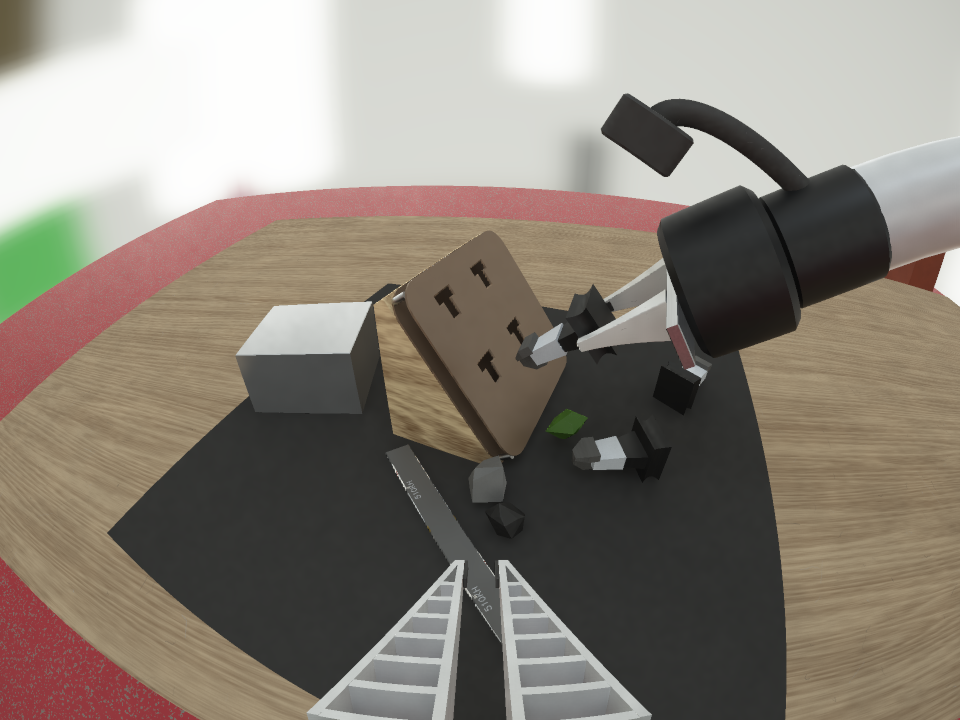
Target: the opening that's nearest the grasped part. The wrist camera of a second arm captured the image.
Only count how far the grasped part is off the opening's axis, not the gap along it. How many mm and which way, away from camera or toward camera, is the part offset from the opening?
7 mm toward the camera.
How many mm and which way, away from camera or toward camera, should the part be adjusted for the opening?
7 mm away from the camera.
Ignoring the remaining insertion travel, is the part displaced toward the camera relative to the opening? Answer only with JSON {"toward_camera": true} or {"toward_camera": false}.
{"toward_camera": true}
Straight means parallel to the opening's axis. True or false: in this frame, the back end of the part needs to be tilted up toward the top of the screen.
False
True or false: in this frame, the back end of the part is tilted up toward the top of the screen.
True
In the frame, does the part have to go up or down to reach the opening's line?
It has to go up in the frame.
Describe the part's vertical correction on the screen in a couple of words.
Move it up
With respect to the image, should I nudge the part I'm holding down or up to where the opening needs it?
up
